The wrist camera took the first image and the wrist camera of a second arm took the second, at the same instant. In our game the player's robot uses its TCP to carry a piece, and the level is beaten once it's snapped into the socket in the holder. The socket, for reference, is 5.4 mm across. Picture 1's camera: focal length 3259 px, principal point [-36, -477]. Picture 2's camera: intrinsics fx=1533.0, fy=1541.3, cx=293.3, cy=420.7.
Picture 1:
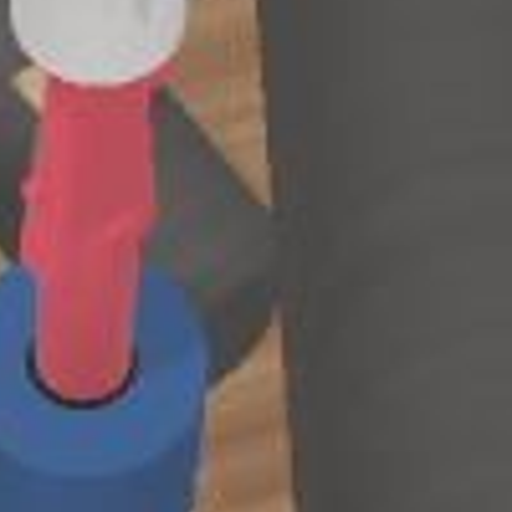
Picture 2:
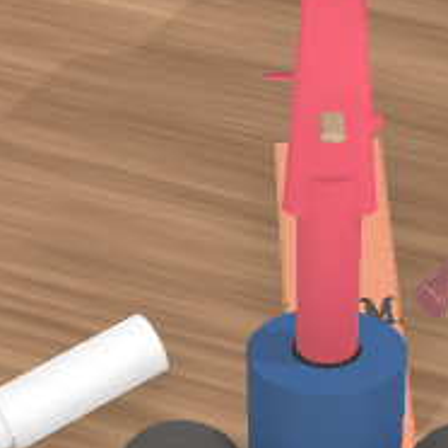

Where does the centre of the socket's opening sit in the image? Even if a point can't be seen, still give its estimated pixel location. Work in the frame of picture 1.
[81, 359]
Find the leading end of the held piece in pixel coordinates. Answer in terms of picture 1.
[82, 358]
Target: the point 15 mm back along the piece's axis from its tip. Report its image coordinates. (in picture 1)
[89, 197]
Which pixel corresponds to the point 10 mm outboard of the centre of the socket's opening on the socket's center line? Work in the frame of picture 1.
[86, 253]
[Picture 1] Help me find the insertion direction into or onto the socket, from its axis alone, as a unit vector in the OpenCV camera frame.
[0.01, 0.68, 0.73]
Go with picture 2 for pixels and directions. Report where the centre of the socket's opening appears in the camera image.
[326, 349]
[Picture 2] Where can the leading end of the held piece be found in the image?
[326, 347]
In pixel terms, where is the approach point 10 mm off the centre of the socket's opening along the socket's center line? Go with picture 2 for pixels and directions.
[328, 233]
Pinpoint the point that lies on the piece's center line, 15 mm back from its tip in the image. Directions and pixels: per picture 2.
[330, 168]
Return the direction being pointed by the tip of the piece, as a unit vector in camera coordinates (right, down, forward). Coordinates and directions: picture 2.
[0.00, 0.82, 0.57]
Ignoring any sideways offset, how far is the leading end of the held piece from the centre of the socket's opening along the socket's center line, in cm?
0.02 cm
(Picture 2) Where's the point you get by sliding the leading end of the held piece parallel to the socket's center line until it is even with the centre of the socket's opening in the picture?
[326, 349]
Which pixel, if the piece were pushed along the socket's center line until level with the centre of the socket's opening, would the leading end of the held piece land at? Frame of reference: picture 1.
[81, 360]
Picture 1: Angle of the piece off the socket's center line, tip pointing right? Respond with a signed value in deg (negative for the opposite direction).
0
